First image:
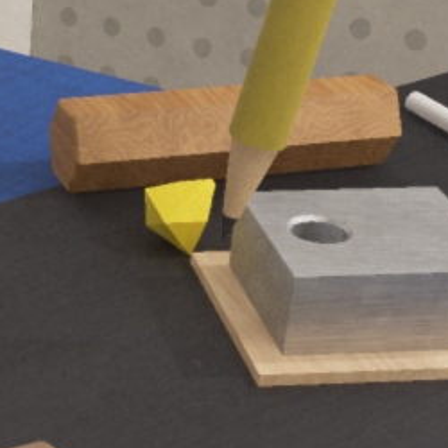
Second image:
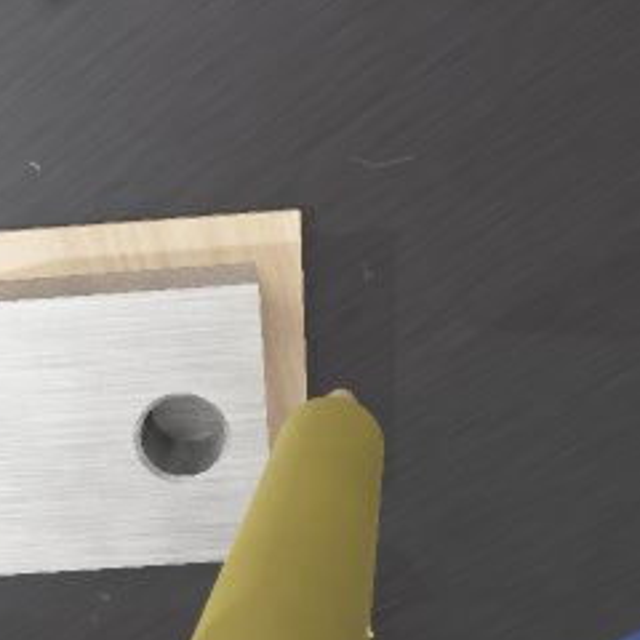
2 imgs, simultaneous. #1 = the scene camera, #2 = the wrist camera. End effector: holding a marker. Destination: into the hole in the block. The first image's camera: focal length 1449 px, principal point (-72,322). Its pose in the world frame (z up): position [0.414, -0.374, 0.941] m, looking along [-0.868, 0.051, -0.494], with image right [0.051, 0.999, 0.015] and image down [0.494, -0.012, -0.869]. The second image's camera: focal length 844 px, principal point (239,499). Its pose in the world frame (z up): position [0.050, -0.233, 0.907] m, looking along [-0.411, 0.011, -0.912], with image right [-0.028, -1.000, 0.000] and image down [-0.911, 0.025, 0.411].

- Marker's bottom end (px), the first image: (223,238)
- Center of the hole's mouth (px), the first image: (319,229)
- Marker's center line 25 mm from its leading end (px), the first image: (246,169)
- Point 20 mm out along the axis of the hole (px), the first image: (328,174)
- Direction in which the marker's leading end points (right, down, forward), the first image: [-0.20, 0.85, 0.49]
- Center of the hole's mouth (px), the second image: (182,439)
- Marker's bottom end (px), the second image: (344,389)
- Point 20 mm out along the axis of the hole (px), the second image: (176,474)
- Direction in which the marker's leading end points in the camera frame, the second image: [0.18, -0.40, 0.90]
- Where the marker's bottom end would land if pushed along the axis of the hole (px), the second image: (343,386)
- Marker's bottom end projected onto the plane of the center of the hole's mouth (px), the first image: (222,245)
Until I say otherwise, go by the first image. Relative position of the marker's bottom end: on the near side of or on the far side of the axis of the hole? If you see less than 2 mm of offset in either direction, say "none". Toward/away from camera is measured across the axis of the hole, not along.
Near side
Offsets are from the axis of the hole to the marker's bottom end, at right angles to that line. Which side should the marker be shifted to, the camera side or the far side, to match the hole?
The far side, 21.7 mm.
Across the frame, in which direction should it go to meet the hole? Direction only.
right
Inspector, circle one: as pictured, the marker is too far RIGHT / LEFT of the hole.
Left
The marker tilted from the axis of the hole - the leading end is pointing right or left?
Left
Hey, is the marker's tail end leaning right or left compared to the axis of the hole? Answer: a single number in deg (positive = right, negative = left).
10
